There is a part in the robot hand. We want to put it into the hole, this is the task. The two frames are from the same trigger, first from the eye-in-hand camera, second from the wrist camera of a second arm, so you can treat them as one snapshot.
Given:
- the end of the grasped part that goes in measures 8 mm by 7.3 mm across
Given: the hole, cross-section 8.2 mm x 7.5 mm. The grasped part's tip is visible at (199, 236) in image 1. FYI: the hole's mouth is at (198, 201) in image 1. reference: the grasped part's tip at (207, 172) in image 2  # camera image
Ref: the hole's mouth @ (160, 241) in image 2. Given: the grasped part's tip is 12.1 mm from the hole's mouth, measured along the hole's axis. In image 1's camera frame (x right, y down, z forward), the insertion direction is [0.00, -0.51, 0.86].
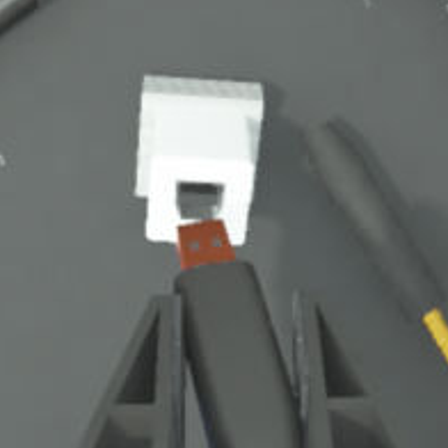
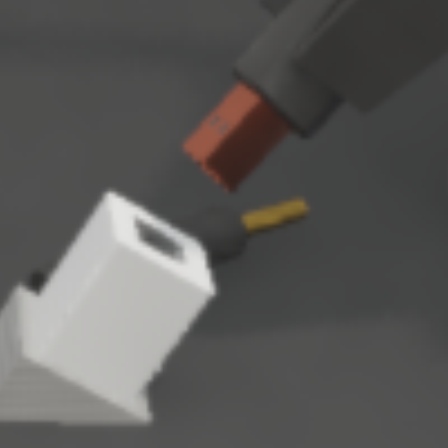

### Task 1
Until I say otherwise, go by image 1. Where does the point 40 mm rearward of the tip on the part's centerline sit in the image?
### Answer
(253, 428)

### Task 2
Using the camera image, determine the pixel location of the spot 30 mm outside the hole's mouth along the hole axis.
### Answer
(199, 297)

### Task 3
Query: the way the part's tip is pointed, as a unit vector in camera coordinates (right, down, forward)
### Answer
[-0.19, -0.68, 0.71]

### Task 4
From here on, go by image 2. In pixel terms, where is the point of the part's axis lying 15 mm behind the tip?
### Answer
(283, 89)

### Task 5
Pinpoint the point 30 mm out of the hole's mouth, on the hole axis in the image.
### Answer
(284, 63)

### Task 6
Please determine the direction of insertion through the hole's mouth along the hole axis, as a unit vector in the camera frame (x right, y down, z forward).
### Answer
[-0.52, 0.72, 0.46]

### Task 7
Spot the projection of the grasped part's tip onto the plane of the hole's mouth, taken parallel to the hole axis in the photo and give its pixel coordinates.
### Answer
(159, 241)

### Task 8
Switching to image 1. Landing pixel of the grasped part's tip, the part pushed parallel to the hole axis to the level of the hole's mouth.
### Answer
(199, 201)

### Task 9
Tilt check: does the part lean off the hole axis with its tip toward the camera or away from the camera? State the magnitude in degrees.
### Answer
Toward, 13°

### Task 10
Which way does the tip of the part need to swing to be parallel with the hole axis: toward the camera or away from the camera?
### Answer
Away

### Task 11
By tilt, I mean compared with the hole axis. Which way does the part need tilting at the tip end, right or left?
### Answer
Right

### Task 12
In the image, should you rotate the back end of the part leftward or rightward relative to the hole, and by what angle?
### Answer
Leftward, 11°

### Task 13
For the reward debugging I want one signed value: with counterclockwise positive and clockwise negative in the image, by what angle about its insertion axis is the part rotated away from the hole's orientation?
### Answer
7°

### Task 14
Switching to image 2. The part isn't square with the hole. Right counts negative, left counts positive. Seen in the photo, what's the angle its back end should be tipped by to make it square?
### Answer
8°

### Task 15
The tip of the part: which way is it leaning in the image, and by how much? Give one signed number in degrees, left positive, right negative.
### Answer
8°
